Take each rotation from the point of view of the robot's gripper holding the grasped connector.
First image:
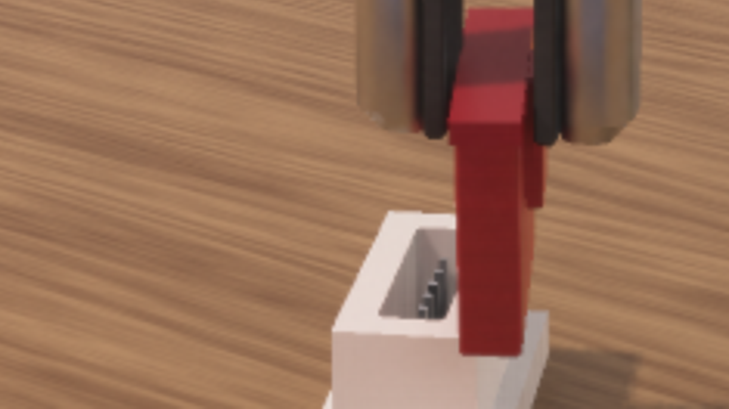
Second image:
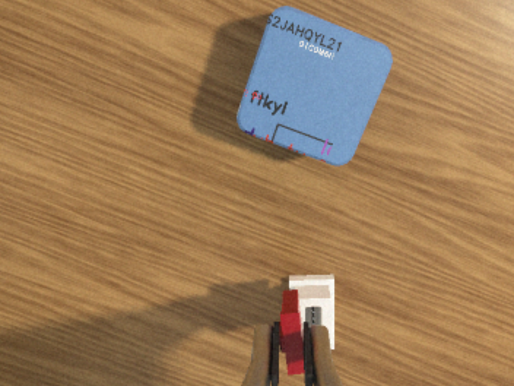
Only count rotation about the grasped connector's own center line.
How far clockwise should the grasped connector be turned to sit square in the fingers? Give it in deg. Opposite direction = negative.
7
